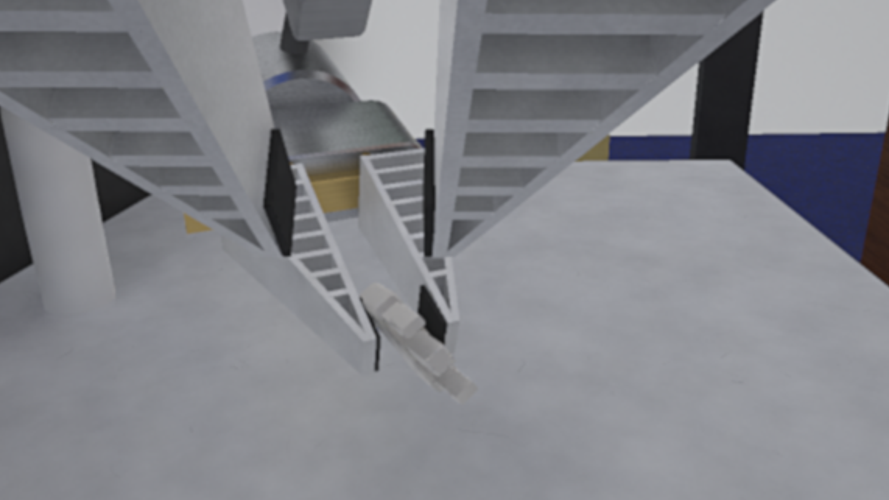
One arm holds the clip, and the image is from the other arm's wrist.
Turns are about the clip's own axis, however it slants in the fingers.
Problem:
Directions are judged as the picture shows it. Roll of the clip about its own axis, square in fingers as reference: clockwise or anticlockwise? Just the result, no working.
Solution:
anticlockwise
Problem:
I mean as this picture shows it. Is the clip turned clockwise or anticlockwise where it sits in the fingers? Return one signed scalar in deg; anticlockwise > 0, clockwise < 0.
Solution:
+31
